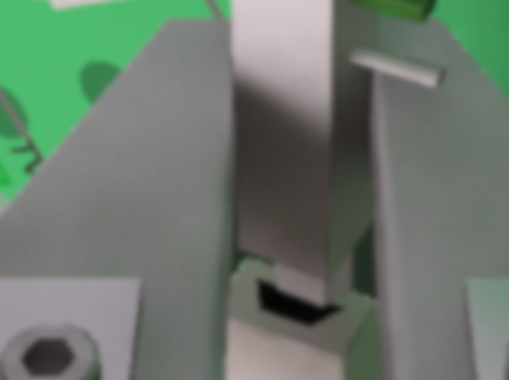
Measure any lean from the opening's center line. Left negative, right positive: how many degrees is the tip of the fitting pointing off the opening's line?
-5°

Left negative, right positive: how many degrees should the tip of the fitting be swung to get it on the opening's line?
5°

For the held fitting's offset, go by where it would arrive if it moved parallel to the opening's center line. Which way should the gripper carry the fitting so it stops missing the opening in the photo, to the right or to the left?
It should carry it to the left.
